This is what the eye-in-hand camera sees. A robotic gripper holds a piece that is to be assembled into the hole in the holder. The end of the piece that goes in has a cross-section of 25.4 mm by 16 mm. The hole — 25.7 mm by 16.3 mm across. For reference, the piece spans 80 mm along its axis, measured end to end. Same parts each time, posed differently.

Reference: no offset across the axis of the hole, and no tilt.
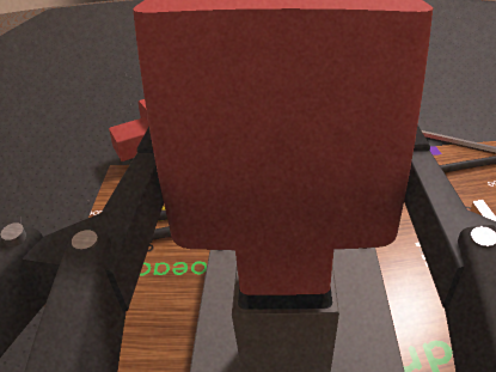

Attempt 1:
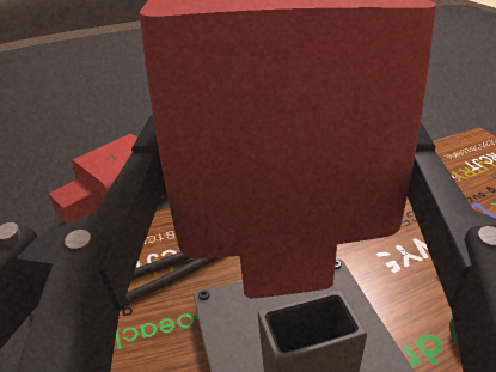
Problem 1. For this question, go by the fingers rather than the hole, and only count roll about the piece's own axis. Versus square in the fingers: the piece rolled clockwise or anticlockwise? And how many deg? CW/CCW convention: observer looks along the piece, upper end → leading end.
8 degrees anticlockwise
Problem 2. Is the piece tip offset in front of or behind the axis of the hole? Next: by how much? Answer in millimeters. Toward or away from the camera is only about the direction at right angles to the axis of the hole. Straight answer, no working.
1 mm behind
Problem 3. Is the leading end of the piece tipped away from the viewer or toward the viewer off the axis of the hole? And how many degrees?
2 degrees away
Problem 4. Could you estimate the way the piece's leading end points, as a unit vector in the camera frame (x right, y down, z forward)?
[-0.01, 0.89, 0.46]

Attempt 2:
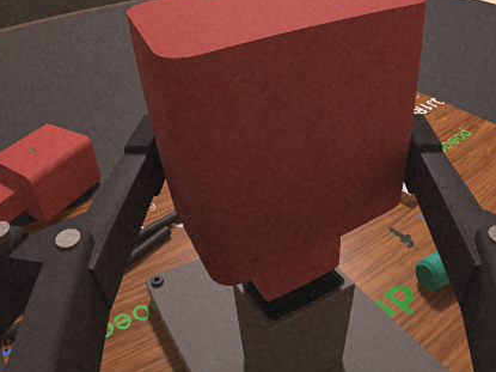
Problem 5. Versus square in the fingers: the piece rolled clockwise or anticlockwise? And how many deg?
29 degrees anticlockwise
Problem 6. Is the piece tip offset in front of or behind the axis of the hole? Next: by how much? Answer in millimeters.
3 mm behind
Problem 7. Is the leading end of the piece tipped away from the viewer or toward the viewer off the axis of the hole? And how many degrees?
5 degrees away
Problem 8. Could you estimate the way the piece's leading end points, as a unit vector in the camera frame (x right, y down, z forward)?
[0.03, 0.85, 0.53]

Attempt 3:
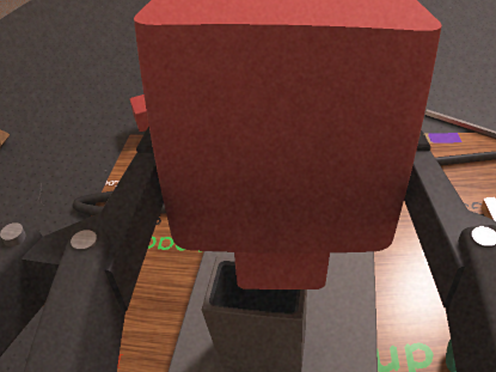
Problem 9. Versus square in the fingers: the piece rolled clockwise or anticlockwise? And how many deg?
0 degrees
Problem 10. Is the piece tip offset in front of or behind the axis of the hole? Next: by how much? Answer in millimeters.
0 mm
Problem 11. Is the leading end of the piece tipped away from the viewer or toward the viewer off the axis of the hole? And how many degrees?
2 degrees toward
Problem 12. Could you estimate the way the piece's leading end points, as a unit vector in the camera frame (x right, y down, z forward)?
[-0.04, 0.86, 0.51]

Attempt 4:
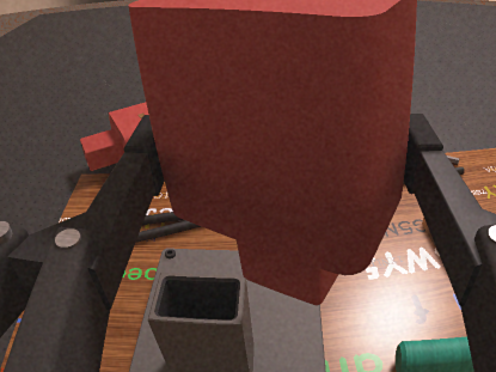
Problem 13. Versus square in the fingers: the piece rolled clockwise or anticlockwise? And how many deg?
29 degrees clockwise
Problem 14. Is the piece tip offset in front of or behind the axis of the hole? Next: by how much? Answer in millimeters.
9 mm in front
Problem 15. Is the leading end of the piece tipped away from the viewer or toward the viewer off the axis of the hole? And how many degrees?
1 degree toward
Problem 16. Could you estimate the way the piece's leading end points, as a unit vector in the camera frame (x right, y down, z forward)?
[0.05, 0.89, 0.45]
